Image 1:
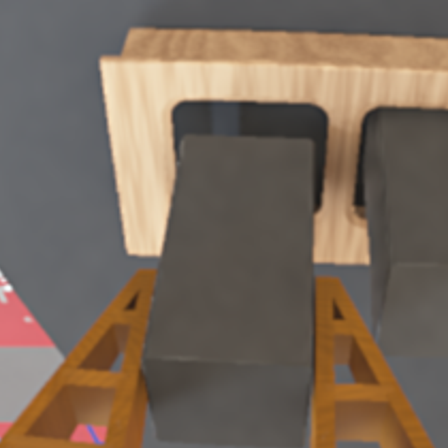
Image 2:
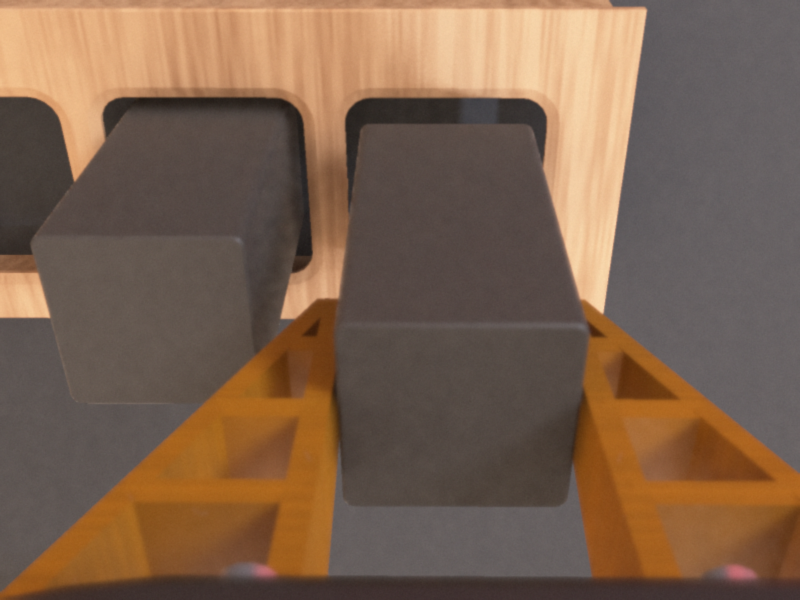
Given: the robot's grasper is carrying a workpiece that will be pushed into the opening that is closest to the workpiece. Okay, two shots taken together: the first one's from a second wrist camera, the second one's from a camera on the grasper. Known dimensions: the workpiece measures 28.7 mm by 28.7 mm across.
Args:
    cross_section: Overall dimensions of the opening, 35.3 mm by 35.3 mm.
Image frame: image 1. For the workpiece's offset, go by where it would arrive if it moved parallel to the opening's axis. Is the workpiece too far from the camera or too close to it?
Too far from the camera, by 1.3 mm.

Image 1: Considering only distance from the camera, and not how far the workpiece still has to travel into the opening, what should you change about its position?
Move it closer to the camera
